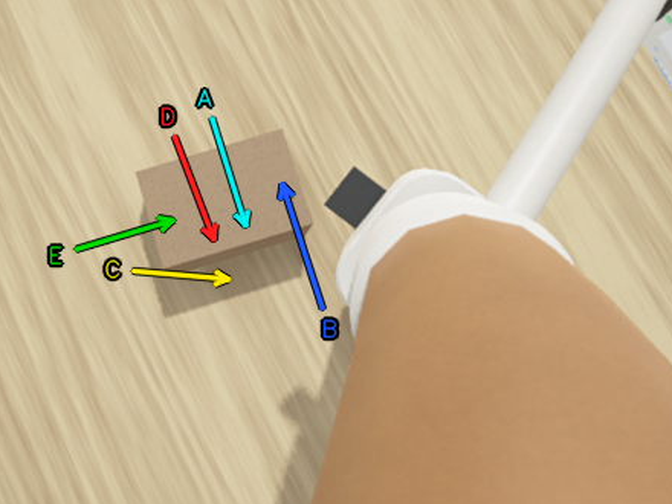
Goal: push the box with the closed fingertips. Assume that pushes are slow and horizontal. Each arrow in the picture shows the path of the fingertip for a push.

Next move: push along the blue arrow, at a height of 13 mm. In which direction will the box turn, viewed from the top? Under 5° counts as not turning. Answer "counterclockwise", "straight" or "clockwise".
counterclockwise
